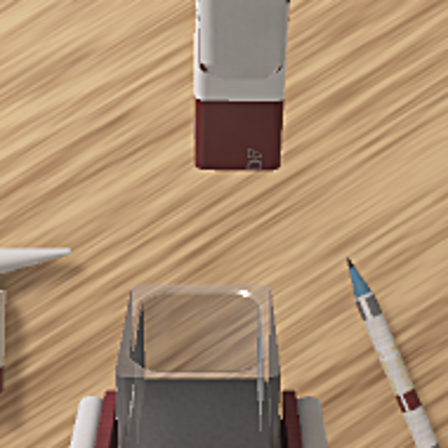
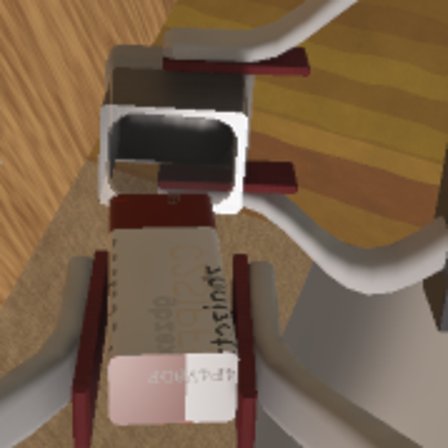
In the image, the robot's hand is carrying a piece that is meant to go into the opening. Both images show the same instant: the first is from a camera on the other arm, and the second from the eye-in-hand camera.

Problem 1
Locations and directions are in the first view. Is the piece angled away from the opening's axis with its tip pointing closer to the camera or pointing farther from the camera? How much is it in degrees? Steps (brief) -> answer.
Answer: If it were straight, the piece would be seen about 72° from end-on
It's seen about 65° from end-on
Its back end leans 72 - 65 = 7° closer to the camera, so its tip points farther from the camera
Answer: 7° farther

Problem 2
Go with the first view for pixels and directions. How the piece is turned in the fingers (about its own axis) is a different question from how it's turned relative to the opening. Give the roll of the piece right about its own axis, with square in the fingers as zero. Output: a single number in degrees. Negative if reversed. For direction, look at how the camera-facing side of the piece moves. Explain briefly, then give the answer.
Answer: Across its tip, its midline runs from [193, 143] to [276, 144]
Square in the fingers, that would run from [193, 143] to [276, 144]
So it's rolled about 0°
Answer: 0

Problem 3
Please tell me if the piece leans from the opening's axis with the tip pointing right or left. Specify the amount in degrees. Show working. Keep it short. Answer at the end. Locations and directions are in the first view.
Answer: Tip at [235, 144]
10 mm back along its center line: [237, 79]
If it were straight, that would be at [235, 77]
The difference has a component of 1.7 px right
At about 7.07 px/mm, that's 1.7 / 7.07 = 0.2 mm
Its back end leans asin(0.2 / 10) = 1° that way, so its tip points left
Answer: 1° left

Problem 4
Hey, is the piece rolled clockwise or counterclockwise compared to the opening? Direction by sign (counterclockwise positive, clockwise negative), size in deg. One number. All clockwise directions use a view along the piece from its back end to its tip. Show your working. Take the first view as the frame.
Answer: Across its tip, its midline runs from [193, 143] to [276, 144]
Matched to the opening, that would run from [193, 143] to [276, 145]
So it's rolled about 2° counterclockwise
Answer: 2
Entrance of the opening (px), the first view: [199, 326]
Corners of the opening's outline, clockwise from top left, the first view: [143, 290], [258, 290], [265, 369], [130, 369]
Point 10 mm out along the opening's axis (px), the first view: [199, 268]
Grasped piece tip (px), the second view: [160, 223]
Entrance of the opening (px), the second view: [171, 160]
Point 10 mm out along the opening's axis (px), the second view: [168, 187]
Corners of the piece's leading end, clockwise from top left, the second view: [108, 194], [211, 192], [210, 251], [109, 253]
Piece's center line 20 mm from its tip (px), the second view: [166, 296]
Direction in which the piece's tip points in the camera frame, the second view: [-0.06, -0.39, 0.92]
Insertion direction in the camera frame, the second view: [0.06, -0.41, 0.91]
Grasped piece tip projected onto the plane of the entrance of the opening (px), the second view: [171, 137]
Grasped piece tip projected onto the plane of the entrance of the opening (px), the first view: [233, 325]

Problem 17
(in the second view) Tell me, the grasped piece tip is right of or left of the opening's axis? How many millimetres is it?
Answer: 0.7 mm left

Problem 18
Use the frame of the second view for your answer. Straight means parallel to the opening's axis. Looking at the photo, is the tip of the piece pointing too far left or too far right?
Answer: It's pointing too far left.

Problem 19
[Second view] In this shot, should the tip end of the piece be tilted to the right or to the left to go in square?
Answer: It should be tilted to the right.

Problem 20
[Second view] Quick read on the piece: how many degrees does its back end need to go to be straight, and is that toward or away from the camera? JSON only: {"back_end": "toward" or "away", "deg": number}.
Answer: {"back_end": "away", "deg": 2}

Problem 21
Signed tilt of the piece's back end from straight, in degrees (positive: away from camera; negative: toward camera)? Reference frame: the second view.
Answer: -2°
